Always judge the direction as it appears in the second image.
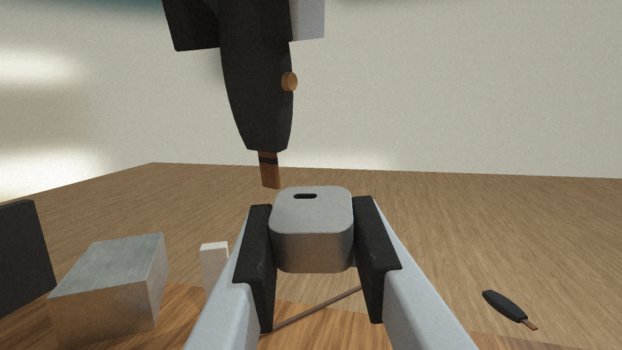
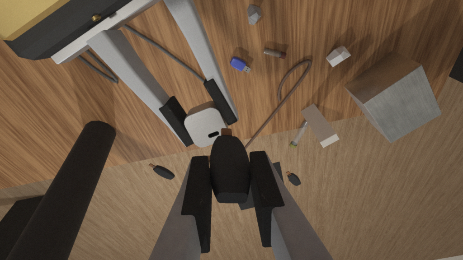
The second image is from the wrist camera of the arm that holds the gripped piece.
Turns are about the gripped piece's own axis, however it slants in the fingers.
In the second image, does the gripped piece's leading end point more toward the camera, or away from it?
away
